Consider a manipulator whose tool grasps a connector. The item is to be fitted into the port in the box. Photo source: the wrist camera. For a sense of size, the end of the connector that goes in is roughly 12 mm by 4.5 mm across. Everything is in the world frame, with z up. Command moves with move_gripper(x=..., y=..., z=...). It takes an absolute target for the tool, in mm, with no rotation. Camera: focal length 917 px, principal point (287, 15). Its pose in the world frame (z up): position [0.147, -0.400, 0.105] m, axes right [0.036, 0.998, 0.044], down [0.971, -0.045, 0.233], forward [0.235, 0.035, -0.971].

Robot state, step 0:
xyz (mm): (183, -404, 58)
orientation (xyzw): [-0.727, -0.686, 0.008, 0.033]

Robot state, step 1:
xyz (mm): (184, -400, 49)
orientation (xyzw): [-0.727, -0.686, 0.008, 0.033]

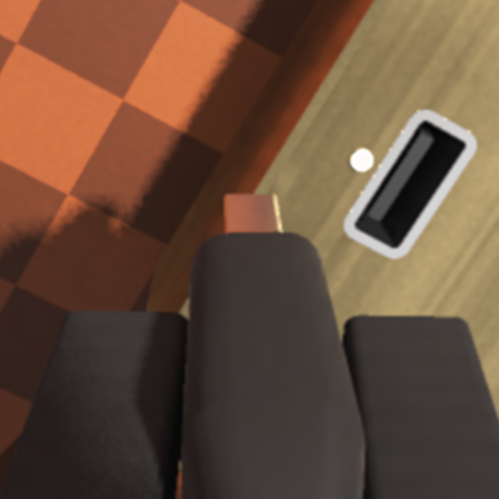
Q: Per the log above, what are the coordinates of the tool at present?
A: (184, -400, 49)
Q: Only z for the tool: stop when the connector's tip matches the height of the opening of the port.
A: move_gripper(x=184, y=-400, z=43)
